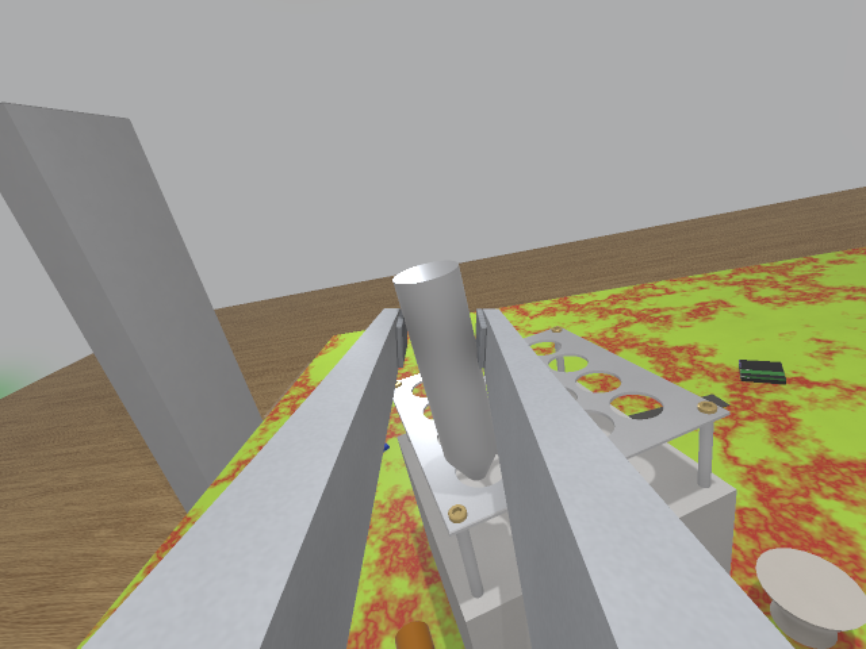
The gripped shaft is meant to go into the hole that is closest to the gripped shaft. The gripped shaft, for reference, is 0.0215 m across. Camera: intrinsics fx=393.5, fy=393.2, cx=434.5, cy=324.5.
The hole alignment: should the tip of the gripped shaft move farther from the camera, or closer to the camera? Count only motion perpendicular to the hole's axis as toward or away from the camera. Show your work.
Lower end at (477, 473), hole at (481, 467)
Gap along the axis ≈ 1.4 mm
Pushed straight in, it lands at (477, 475)
Its miss has a component of 7.8 px closer to the camera
Scale that way ≈ 1.77 px/mm
Offset = 7.8 / 1.77 = 4.4 mm
So: Farther
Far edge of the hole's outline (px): (477, 450)
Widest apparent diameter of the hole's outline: 53 px
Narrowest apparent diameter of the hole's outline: 37 px
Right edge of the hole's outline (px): (507, 461)
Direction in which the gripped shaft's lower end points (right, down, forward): [0.23, 0.90, 0.38]
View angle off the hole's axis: 49°
